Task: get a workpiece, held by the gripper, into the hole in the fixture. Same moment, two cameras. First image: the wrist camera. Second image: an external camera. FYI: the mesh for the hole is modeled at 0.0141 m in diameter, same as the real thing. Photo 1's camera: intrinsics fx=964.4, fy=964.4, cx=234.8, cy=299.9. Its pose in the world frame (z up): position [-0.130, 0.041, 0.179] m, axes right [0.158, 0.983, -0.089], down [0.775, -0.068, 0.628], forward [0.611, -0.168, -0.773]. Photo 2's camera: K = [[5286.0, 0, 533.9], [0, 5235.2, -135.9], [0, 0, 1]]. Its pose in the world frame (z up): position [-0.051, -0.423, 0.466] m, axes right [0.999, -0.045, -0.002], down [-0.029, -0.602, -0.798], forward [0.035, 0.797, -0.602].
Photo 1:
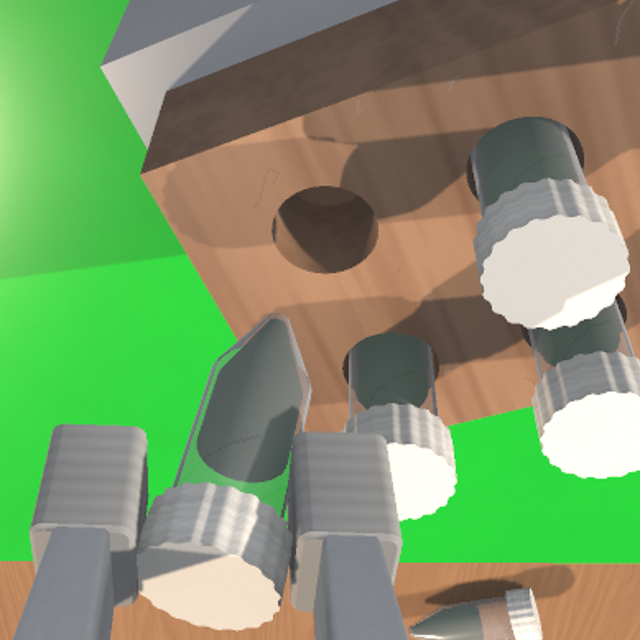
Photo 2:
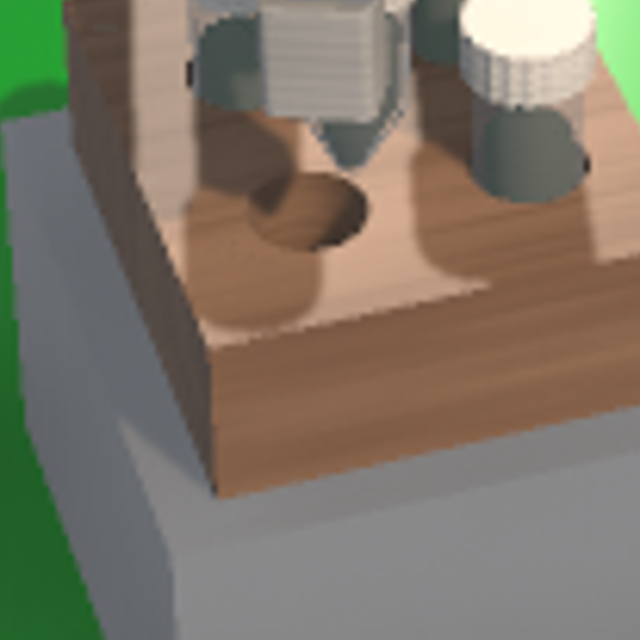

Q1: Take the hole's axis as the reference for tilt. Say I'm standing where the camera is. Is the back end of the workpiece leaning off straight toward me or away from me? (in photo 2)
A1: Toward
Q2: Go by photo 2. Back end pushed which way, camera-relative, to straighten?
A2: Away from the camera.
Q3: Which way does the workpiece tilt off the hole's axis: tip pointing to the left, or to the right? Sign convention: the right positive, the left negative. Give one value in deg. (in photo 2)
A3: -2
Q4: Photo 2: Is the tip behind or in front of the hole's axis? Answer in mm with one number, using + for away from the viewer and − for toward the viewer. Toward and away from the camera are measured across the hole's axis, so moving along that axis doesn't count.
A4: -6.3
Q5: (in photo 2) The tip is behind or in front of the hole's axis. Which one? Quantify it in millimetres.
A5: 6.3 mm in front
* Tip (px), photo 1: (278, 321)
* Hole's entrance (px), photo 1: (324, 231)
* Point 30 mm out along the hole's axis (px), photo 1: (320, 390)
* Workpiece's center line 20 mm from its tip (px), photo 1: (244, 442)
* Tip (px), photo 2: (350, 164)
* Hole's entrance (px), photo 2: (308, 210)
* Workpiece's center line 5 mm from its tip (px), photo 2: (350, 134)
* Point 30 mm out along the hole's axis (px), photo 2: (300, 5)
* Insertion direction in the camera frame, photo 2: [0.00, 0.80, 0.60]
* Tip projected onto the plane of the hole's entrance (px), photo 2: (352, 245)
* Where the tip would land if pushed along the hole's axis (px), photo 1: (282, 264)
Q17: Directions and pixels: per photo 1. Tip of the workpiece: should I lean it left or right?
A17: Left.
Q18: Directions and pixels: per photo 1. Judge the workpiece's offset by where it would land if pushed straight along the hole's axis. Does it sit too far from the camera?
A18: Yes.
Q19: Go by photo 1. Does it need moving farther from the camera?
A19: No.
